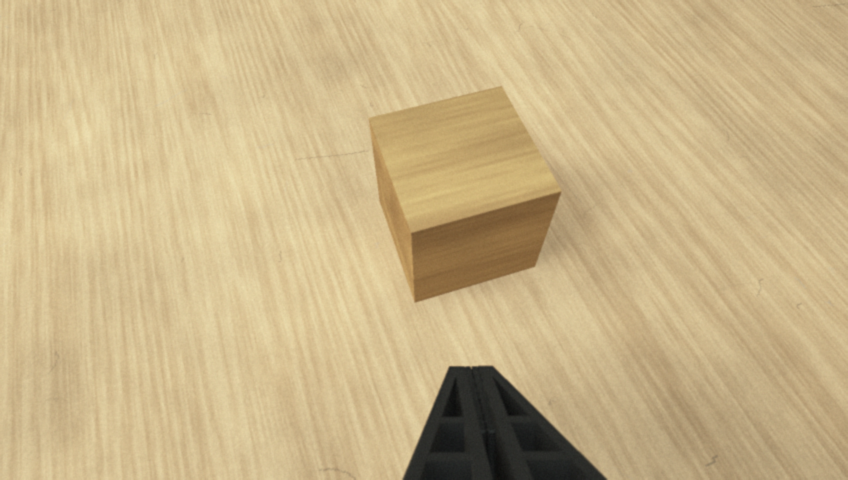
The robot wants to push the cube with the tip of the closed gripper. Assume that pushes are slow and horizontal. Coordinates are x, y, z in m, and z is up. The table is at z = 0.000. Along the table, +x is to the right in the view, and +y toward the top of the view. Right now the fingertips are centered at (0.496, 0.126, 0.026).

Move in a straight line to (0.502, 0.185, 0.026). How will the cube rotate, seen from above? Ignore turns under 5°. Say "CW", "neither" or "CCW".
CCW

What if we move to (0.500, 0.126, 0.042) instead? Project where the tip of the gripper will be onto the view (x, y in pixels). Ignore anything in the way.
(498, 363)

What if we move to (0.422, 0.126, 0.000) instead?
(184, 415)
